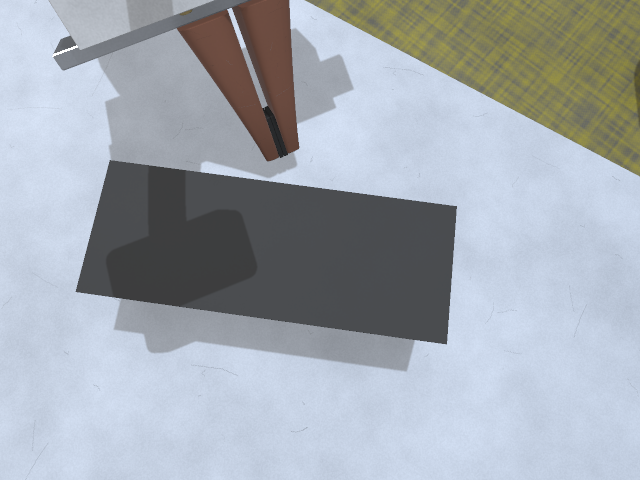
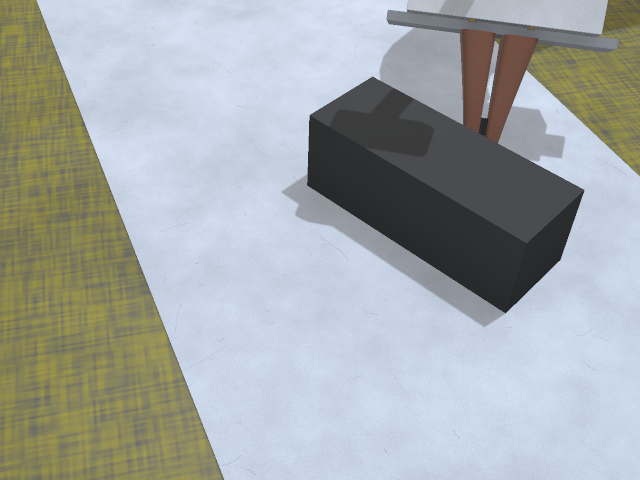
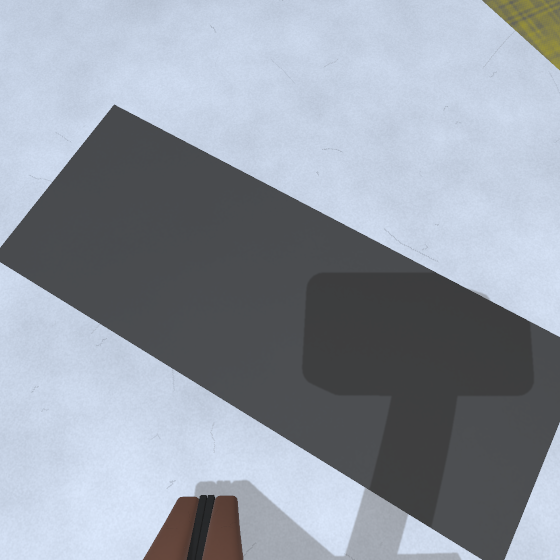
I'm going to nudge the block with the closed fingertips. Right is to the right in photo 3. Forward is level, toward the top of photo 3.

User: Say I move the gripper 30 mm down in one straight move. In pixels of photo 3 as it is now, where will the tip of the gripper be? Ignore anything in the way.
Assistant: (222, 494)

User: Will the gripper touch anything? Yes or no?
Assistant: Yes

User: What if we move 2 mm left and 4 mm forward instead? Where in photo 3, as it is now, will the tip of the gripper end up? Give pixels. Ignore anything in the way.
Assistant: (204, 497)
